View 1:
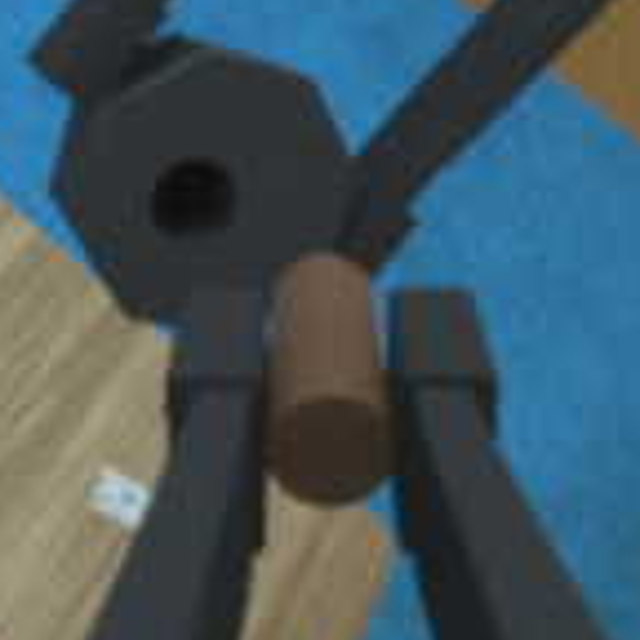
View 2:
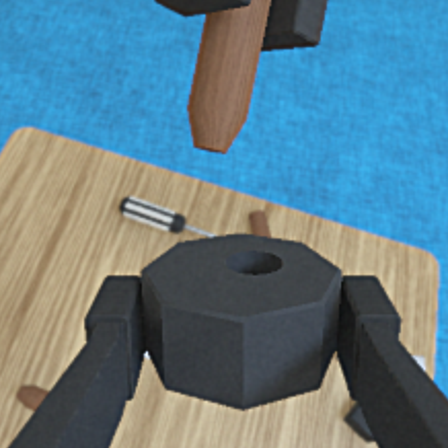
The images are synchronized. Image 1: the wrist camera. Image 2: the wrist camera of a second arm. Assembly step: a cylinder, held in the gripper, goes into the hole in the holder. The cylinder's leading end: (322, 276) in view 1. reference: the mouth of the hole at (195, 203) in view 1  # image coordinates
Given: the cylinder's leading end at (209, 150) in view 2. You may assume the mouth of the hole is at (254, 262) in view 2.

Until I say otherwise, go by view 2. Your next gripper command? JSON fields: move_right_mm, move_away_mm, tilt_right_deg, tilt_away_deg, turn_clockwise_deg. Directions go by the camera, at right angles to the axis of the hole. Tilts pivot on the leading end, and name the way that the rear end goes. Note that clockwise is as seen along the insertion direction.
{"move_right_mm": 10.3, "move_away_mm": 3.3, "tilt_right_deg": -11, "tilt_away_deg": -19, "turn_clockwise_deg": 0}
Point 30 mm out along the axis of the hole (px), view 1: (257, 257)
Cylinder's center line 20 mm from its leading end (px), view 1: (325, 346)
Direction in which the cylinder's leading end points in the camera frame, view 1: [0.00, -0.33, 0.94]
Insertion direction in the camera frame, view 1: [-0.36, -0.21, 0.91]
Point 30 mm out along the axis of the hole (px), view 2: (255, 140)
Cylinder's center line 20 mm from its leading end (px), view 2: (227, 62)
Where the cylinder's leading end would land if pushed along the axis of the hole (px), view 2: (211, 267)
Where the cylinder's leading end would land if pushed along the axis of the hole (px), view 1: (255, 223)
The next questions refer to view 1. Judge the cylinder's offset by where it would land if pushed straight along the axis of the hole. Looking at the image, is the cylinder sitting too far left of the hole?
No
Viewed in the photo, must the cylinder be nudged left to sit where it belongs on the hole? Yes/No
Yes
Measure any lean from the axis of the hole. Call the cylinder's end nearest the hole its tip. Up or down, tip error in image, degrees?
Up 6°
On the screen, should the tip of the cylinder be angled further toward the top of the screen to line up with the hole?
No
